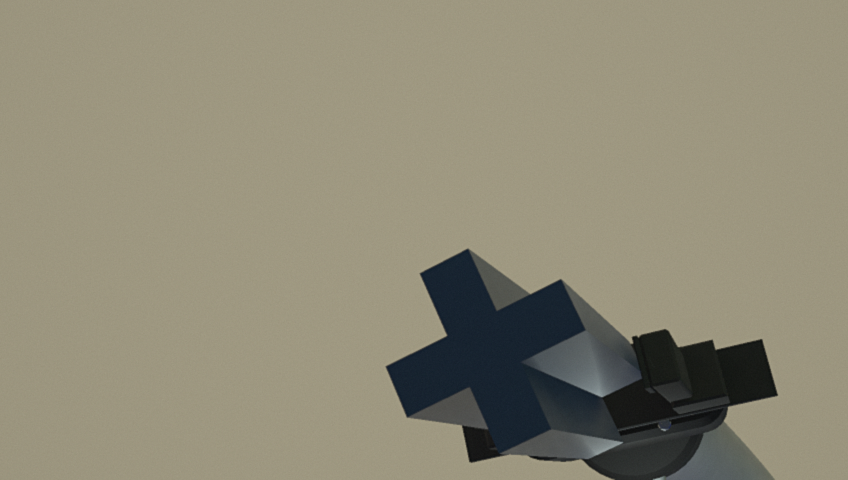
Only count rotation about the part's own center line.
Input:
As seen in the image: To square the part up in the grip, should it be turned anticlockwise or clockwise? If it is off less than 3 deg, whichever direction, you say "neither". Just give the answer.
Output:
Clockwise
